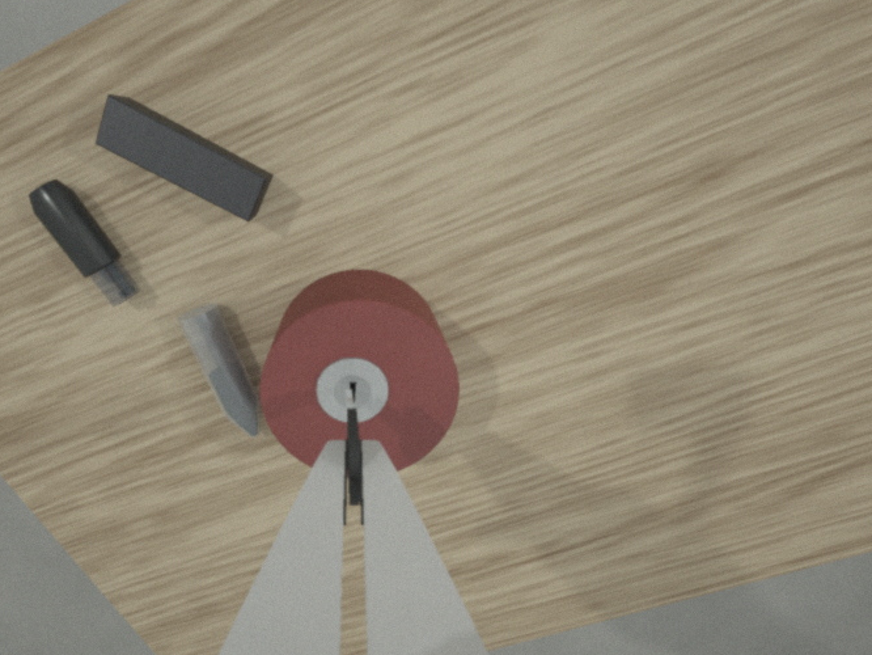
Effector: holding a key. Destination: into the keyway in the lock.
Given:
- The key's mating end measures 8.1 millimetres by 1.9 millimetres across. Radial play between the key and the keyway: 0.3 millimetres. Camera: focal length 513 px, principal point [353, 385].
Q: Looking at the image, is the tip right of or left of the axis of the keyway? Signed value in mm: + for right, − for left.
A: -1.3
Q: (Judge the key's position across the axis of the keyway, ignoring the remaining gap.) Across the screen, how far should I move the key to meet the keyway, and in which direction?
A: 1.3 mm to the right
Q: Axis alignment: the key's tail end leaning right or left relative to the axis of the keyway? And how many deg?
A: 2.5° right
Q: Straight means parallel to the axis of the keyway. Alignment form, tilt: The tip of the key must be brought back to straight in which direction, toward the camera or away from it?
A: The tip must be brought back 4.9° away from the camera.
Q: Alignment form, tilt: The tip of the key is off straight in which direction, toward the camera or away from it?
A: The tip is off straight by 4.9° toward the camera.
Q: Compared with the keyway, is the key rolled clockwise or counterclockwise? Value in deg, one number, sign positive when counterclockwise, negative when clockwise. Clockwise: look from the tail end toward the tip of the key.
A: 4.2
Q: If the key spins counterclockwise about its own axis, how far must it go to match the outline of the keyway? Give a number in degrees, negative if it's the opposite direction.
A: -4.2
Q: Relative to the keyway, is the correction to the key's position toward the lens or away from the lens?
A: Away from the lens
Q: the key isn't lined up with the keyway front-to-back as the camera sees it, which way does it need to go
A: back, away from the camera
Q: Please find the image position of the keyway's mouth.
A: [352, 392]
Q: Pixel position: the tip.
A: [348, 392]
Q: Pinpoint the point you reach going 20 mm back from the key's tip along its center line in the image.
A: [351, 425]
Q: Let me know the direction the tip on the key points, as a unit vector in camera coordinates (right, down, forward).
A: [-0.04, -0.52, 0.86]
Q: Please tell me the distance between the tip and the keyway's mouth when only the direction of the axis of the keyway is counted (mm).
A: 6.8
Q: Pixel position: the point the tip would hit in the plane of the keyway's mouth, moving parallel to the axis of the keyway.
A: [349, 384]
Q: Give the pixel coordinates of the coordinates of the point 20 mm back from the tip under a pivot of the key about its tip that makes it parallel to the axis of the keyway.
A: [348, 421]
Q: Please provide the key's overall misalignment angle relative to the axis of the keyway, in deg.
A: 5.5
